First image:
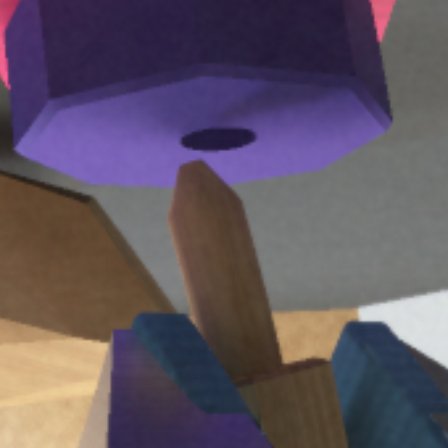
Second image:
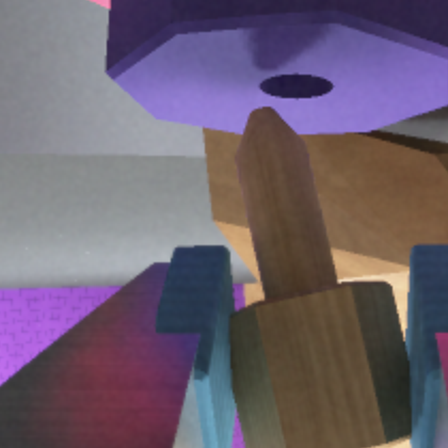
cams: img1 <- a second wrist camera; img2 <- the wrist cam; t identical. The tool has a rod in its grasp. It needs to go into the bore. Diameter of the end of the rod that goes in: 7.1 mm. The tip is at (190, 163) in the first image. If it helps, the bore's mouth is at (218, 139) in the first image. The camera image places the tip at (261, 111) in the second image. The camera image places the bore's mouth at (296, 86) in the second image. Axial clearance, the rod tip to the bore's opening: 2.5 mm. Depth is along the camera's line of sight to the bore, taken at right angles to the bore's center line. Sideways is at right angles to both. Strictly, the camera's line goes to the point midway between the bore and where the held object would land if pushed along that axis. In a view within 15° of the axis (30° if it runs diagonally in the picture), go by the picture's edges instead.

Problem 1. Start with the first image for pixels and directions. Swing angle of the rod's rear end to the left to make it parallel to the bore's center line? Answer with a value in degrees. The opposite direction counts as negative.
+11
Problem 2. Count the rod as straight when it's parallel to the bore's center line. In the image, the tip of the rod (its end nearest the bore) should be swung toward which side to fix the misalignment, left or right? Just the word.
right
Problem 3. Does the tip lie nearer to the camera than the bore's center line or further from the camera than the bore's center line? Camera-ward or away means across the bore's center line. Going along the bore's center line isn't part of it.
Nearer
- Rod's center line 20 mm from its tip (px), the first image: (248, 387)
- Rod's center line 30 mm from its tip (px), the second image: (329, 414)
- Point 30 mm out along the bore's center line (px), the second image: (295, 395)
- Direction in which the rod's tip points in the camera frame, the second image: [-0.22, -0.97, 0.05]
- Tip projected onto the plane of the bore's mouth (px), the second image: (261, 86)
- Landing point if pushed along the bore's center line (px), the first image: (187, 135)
